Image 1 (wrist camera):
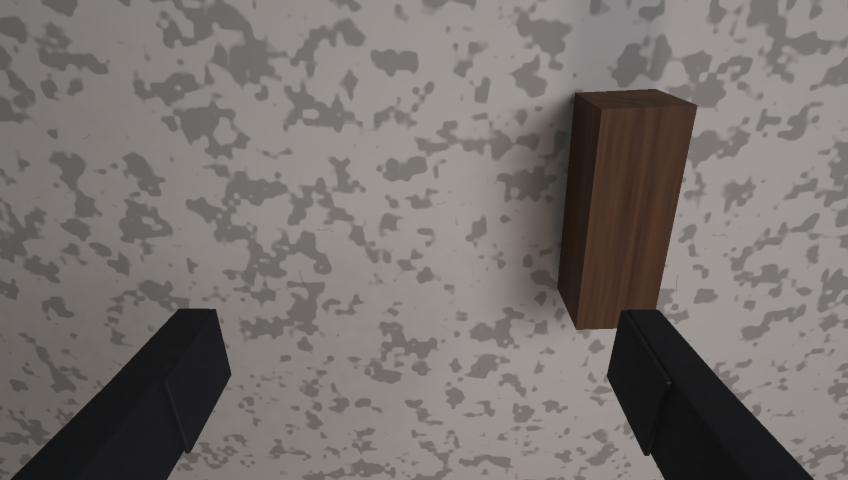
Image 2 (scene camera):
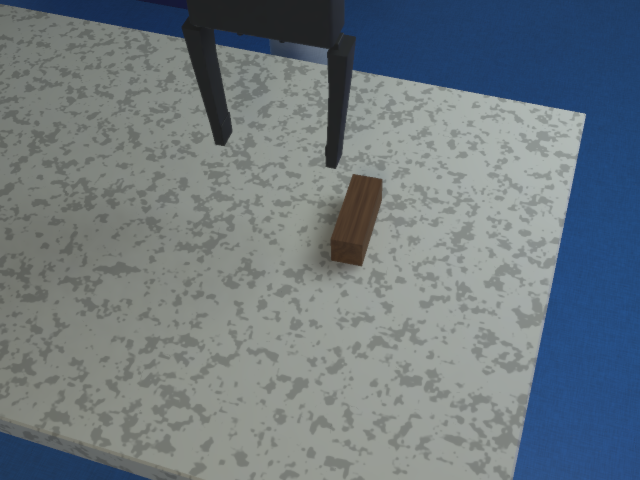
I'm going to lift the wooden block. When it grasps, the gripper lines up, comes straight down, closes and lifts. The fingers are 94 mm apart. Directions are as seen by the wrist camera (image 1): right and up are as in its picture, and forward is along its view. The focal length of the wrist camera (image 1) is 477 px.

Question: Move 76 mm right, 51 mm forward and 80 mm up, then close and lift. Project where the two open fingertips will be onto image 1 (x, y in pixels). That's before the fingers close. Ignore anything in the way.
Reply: (502, 81) and (773, 80)

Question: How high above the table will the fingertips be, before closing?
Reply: 6 mm

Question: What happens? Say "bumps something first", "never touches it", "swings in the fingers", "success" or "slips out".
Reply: success

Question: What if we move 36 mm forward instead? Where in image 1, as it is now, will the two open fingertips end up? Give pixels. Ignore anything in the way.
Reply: (272, 318) and (567, 319)

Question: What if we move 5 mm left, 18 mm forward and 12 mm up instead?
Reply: (231, 286) and (568, 287)
